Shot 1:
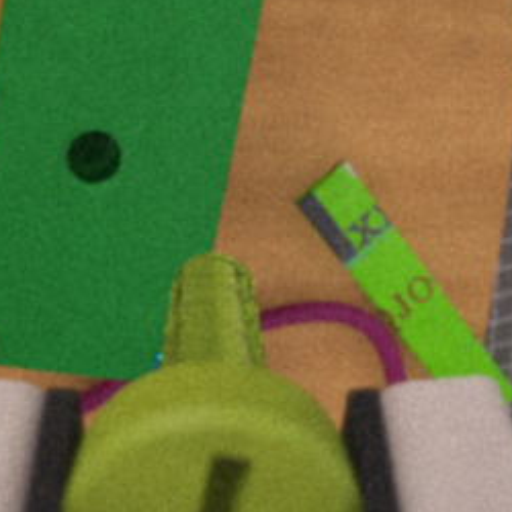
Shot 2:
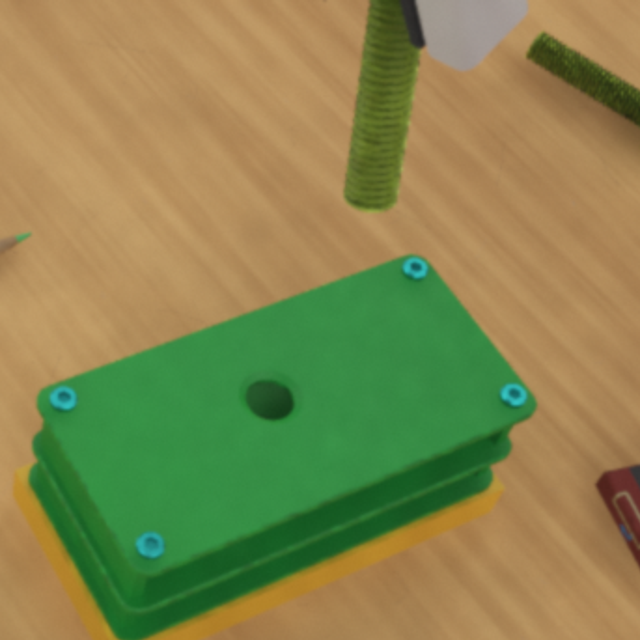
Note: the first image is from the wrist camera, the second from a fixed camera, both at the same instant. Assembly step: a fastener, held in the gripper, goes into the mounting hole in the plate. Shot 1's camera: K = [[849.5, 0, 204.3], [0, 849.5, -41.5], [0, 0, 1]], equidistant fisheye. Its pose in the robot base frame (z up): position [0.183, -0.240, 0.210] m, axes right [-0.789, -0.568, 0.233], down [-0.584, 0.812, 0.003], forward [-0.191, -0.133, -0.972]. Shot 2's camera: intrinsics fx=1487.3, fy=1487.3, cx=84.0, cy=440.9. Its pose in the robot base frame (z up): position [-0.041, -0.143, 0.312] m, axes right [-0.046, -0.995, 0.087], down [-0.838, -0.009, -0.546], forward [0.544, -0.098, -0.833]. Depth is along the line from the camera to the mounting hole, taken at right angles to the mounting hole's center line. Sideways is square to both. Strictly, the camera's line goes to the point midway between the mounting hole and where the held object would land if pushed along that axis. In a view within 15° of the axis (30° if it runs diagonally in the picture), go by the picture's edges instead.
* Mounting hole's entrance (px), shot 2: (271, 397)
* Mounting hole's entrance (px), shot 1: (94, 158)
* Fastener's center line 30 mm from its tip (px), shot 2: (392, 48)
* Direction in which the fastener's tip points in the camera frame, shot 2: [0.01, 0.73, 0.68]
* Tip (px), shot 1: (213, 289)
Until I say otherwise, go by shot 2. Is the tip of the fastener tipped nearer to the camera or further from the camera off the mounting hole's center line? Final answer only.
Nearer
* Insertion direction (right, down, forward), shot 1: [-0.23, 0.00, 0.97]
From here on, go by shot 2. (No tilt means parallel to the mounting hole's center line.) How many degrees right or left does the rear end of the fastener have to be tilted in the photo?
10° right.
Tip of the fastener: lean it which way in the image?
Left
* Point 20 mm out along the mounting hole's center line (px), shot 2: (289, 343)
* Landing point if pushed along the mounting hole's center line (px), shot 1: (127, 157)
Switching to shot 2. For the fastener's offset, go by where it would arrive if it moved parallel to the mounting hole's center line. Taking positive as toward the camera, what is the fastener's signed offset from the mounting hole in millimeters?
+3.4 mm
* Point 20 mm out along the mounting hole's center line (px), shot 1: (107, 185)
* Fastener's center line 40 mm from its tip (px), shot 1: (212, 445)
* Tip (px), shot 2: (369, 198)
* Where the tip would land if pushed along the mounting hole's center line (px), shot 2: (290, 416)
